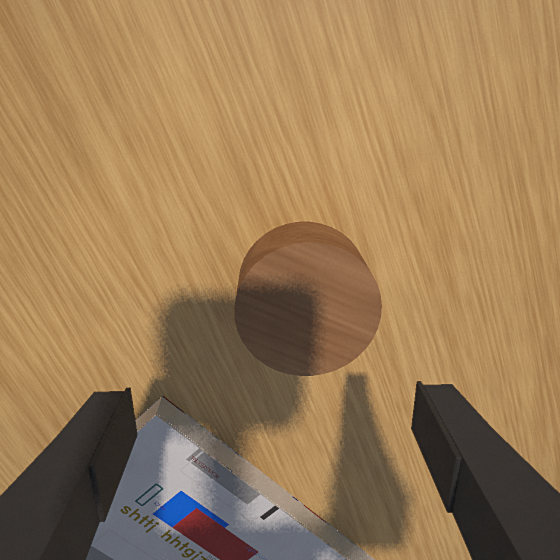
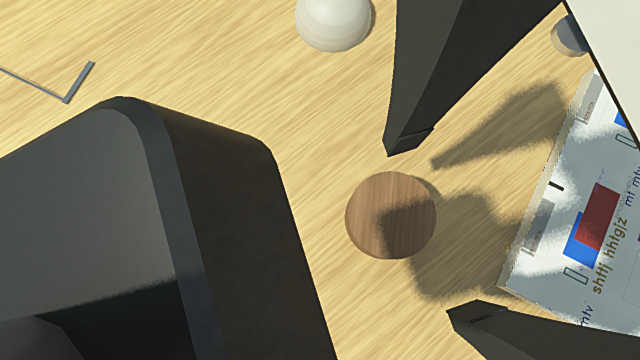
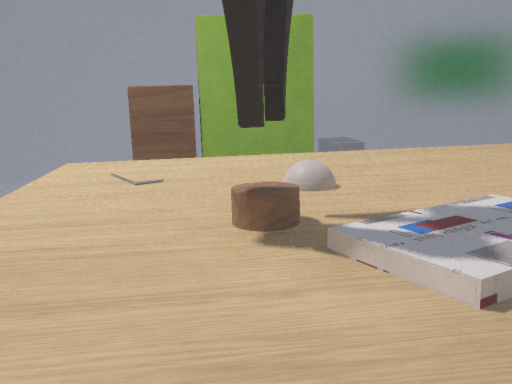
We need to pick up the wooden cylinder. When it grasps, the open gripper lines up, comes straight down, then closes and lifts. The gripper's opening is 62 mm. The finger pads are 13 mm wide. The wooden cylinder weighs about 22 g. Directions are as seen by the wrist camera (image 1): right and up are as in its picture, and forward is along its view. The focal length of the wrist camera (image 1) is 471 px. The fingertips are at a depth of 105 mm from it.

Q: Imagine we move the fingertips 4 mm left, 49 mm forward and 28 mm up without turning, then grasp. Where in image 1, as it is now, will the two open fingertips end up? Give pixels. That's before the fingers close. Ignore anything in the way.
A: [168, 283] and [358, 280]

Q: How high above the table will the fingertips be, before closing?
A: 9 mm

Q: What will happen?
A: A finger hits the wooden cylinder on the way in.

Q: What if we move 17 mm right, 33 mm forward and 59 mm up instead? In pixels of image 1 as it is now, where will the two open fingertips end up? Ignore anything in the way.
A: [228, 178] and [438, 175]

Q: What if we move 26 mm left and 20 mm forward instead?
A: [57, 389] and [292, 384]

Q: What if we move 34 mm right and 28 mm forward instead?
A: [286, 383] and [504, 378]

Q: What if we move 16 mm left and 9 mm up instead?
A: [63, 372] and [343, 366]

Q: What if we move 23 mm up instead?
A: [134, 305] and [413, 300]

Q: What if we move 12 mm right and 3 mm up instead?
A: [187, 399] and [466, 393]

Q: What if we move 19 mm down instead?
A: [134, 499] and [413, 492]
